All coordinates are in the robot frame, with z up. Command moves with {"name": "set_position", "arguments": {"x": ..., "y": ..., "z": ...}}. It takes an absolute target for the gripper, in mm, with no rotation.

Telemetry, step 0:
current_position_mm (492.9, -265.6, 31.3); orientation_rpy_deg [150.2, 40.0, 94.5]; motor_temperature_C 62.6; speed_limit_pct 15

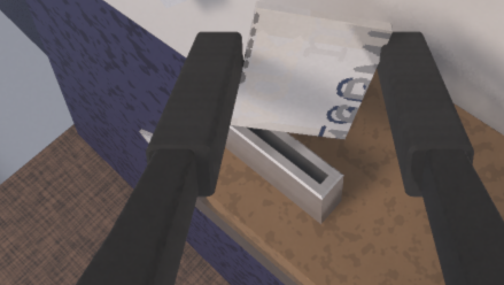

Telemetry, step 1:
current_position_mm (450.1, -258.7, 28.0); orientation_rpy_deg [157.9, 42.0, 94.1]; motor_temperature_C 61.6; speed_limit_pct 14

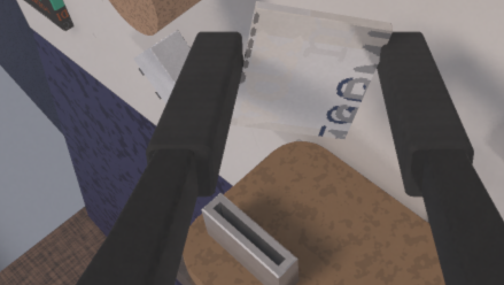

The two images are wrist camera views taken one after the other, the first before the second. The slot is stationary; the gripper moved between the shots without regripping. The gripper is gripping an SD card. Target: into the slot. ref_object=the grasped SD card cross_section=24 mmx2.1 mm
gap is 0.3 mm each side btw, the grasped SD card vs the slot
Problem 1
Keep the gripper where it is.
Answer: {"name": "set_position", "arguments": {"x": 450.1, "y": -258.7, "z": 28.0}}
